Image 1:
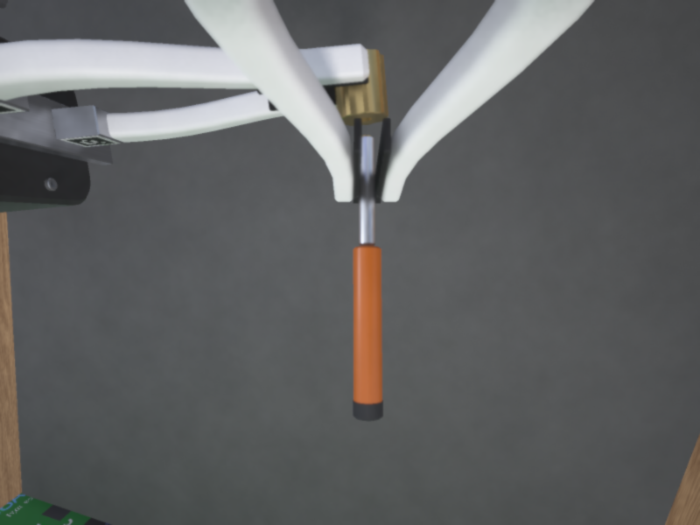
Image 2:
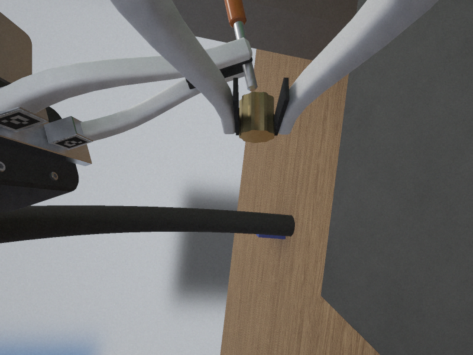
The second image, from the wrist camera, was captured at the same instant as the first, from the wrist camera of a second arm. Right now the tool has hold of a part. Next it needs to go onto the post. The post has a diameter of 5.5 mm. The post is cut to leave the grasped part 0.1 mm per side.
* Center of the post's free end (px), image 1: (366, 136)
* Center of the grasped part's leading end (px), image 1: (363, 119)
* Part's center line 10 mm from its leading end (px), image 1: (360, 89)
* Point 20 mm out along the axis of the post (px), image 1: (366, 81)
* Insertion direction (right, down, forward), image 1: [0.00, 1.00, -0.10]
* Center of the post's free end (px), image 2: (252, 89)
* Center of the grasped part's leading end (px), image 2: (256, 100)
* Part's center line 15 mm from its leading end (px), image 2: (256, 127)
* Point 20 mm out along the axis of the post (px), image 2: (260, 126)
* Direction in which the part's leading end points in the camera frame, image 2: [0.02, -0.98, 0.22]
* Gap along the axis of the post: 6.3 mm
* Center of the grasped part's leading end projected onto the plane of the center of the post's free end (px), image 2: (254, 88)
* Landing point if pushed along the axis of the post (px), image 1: (363, 137)
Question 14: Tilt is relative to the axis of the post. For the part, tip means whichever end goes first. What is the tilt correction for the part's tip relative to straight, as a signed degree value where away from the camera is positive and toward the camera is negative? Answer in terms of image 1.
-12°
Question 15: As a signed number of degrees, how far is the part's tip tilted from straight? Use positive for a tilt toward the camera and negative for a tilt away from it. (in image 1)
-12°
